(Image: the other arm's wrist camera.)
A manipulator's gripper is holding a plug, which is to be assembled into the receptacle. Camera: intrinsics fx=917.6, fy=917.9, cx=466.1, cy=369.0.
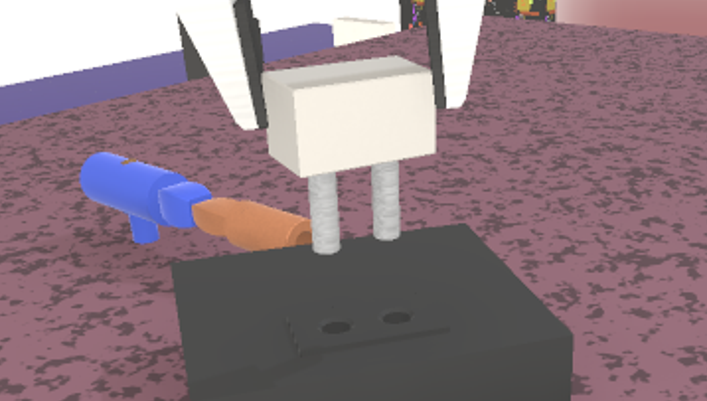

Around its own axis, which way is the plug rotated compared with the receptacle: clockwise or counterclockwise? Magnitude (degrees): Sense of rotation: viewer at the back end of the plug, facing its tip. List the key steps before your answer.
Across its tip, its midline runs from (315, 251) to (397, 232)
Matched to the receptacle, that would run from (311, 246) to (401, 236)
So it's rolled about 14° counterclockwise
So: 14° counterclockwise
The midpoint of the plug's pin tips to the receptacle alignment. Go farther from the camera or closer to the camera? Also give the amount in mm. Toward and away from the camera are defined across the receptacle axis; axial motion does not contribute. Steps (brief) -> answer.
Tip at (357, 241), receptacle at (366, 320)
Gap along the axis ≈ 18.1 mm
Pushed straight in, it lands at (364, 331)
Its miss has a component of 11.1 px closer to the camera
Scale that way ≈ 2.33 px/mm
Offset = 11.1 / 2.33 = 4.8 mm
So: 4.8 mm farther
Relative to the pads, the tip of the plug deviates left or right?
left
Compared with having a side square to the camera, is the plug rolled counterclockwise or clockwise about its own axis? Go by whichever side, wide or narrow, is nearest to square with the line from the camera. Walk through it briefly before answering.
Across its tip, its midline runs from (315, 251) to (397, 232)
Square to the camera, that would run from (310, 243) to (403, 240)
So it's rolled about 25° counterclockwise
So: counterclockwise
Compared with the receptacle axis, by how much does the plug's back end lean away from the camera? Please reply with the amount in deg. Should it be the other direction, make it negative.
-2
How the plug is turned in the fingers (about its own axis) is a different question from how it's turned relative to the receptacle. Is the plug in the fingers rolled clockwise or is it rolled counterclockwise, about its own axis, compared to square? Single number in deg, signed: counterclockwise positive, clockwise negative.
27
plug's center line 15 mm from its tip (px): (353, 160)
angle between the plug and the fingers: 6°
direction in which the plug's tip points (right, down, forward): [-0.02, 0.85, 0.52]
